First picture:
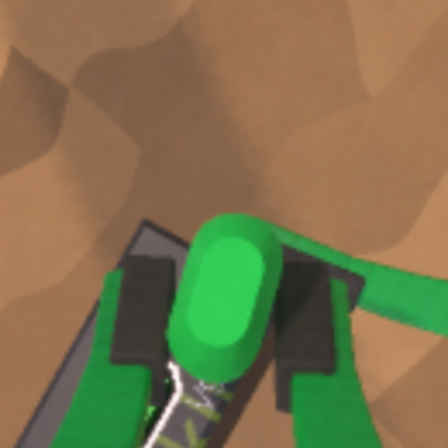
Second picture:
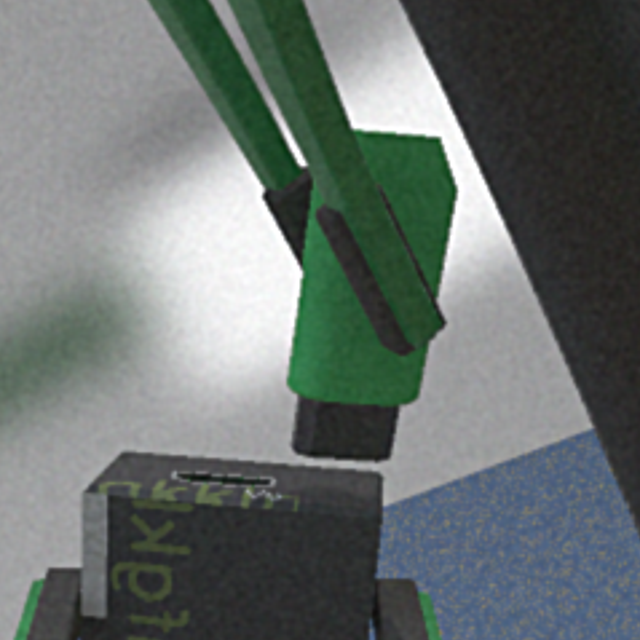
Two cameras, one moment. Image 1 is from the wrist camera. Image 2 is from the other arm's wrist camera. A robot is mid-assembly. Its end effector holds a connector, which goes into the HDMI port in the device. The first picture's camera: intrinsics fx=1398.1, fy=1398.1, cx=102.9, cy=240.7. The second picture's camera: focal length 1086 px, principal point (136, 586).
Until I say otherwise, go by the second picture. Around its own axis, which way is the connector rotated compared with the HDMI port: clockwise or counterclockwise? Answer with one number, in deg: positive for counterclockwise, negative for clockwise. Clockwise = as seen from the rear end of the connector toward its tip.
14

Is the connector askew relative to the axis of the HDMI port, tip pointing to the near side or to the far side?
far side

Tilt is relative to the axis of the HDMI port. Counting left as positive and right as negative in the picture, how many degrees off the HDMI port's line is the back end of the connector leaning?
-3°

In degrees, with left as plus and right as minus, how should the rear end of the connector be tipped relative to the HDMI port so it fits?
+3°

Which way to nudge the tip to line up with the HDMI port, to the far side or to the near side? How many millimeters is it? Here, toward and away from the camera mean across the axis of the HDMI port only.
far side, 5 mm

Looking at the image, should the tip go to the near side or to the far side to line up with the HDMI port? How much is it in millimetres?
far side, 5 mm

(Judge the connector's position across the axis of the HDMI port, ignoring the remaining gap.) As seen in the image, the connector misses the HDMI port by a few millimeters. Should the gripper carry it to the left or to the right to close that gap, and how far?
To the left, 17 mm

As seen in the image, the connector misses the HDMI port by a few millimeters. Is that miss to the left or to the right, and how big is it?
To the right, 17 mm
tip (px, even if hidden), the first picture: (224, 316)
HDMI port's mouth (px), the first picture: (144, 413)
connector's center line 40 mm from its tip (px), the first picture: (225, 293)
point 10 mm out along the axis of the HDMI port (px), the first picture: (133, 415)
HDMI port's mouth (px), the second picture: (222, 480)
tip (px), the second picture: (341, 455)
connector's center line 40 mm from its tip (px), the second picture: (391, 153)
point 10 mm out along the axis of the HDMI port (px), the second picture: (226, 414)
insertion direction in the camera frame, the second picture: [-0.03, 0.93, 0.36]
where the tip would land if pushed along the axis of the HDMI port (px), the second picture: (337, 496)
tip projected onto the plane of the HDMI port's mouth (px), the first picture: (228, 318)

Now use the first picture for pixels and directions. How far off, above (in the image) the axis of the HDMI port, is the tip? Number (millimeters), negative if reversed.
13
